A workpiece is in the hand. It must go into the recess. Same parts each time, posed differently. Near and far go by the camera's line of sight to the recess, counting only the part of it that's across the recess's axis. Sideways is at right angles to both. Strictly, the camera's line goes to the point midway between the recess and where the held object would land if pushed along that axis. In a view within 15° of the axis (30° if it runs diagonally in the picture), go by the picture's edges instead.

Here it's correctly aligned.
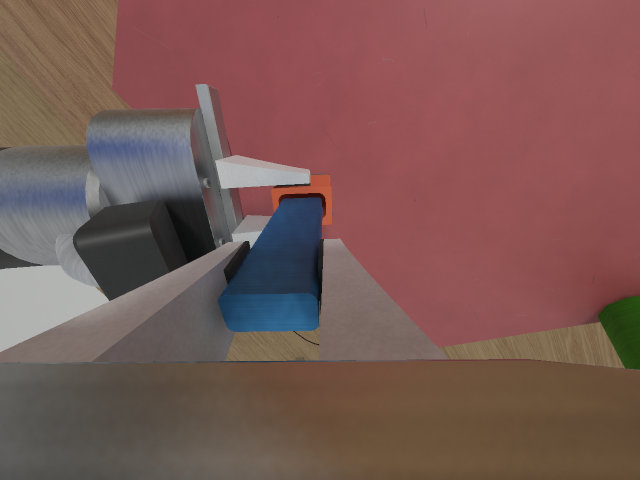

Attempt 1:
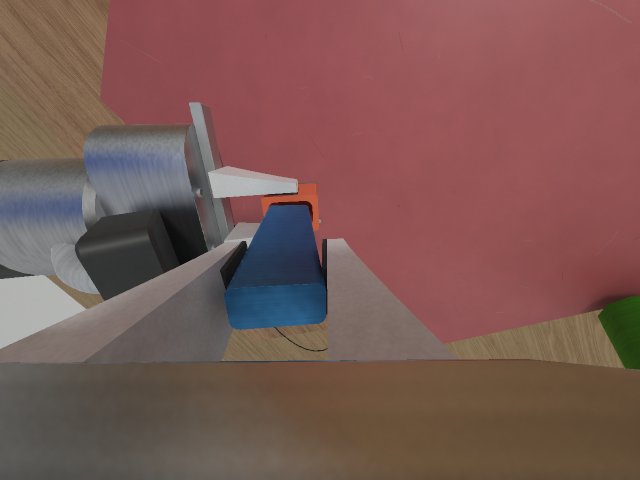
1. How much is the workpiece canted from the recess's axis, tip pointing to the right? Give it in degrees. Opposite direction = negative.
-3

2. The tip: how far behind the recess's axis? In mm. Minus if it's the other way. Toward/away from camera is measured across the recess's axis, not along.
-2.0

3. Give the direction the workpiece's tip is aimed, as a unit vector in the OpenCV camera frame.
[-0.10, -0.38, 0.92]

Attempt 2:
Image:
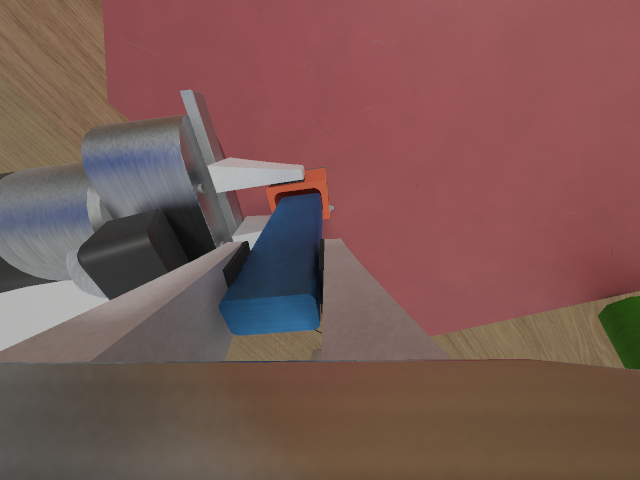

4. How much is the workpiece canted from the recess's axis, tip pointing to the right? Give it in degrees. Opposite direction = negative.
0

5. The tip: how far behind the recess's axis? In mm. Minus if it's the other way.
-0.6

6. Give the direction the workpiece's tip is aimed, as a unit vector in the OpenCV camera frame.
[0.02, -0.48, 0.88]

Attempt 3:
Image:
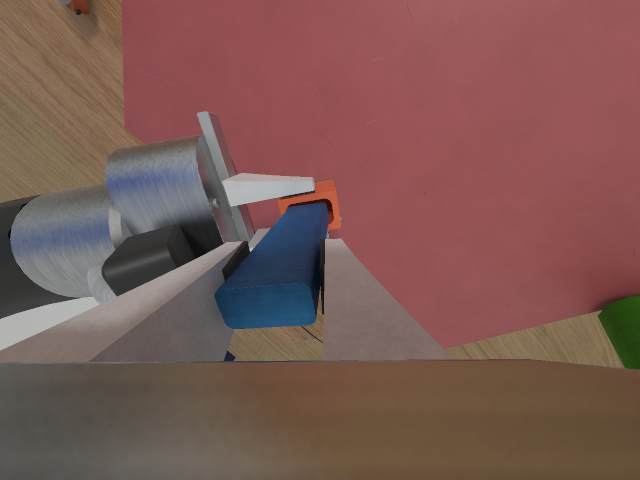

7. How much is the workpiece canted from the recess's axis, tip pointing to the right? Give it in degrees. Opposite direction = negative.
3

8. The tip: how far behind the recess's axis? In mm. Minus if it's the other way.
-0.3

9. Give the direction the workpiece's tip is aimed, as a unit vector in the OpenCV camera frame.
[0.07, -0.38, 0.92]

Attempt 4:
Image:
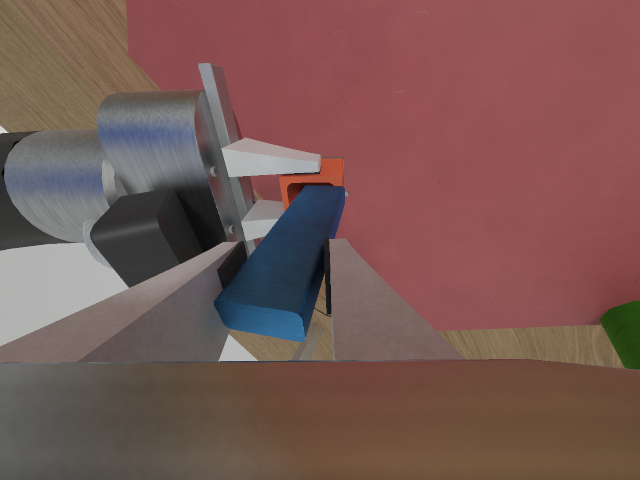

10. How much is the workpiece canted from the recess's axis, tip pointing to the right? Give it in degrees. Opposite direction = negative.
5

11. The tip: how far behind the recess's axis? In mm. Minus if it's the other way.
-3.5

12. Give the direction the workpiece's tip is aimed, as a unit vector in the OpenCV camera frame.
[0.22, -0.55, 0.80]

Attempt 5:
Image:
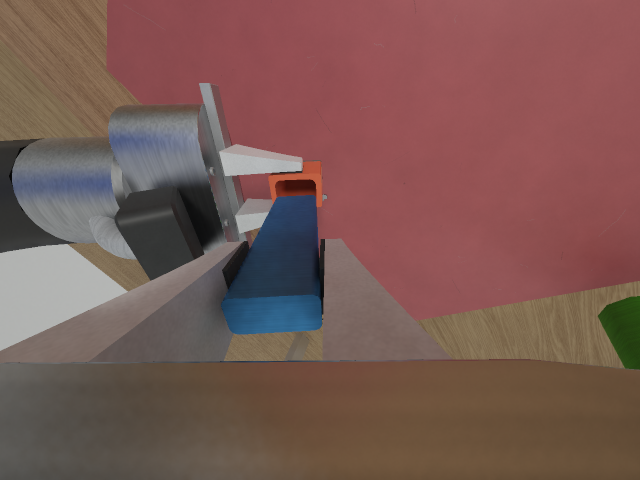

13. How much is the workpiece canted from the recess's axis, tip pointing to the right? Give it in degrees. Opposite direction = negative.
-1

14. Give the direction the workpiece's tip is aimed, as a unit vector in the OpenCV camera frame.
[-0.03, -0.47, 0.88]

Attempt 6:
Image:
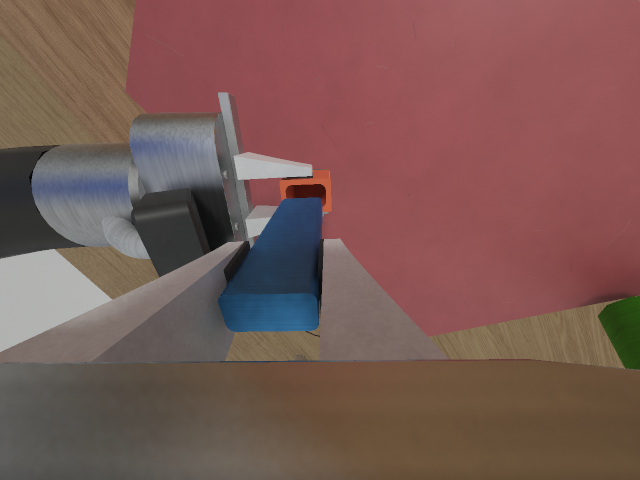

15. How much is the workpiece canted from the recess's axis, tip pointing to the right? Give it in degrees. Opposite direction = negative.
0

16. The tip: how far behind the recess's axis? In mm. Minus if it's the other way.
0.2

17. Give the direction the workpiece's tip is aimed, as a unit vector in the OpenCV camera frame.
[0.02, -0.45, 0.89]

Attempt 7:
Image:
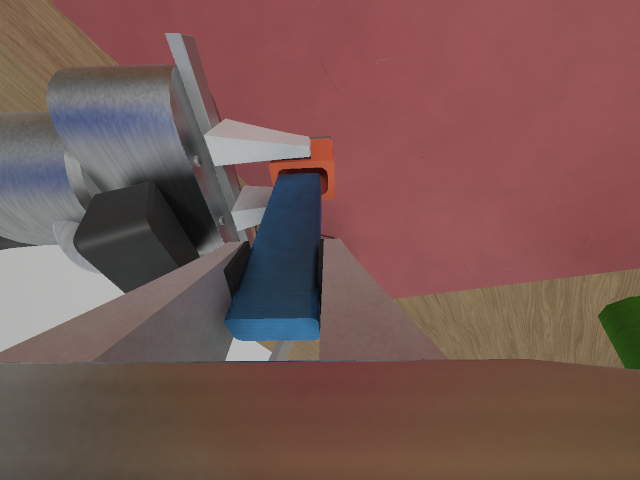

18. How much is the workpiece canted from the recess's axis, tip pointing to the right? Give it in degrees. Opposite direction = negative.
0

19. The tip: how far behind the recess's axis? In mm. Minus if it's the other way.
-0.1

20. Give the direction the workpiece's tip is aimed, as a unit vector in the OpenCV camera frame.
[0.01, -0.66, 0.75]
